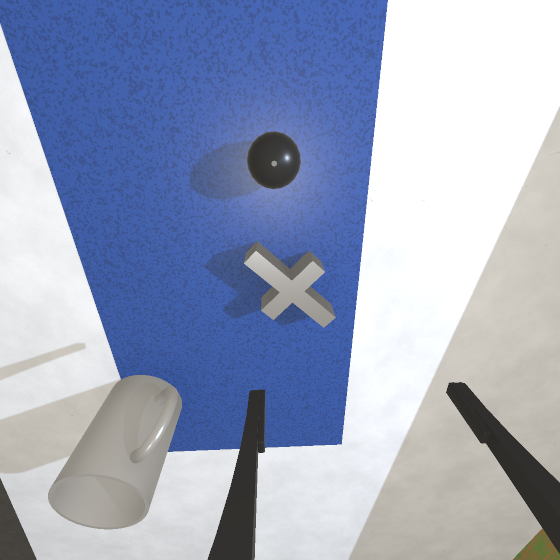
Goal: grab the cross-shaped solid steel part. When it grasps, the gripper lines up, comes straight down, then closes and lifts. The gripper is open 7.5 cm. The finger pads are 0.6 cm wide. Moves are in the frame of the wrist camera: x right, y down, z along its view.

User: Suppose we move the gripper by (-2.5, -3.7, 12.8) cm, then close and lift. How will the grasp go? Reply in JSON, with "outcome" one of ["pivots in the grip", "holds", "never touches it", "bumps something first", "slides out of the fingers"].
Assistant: {"outcome": "holds"}
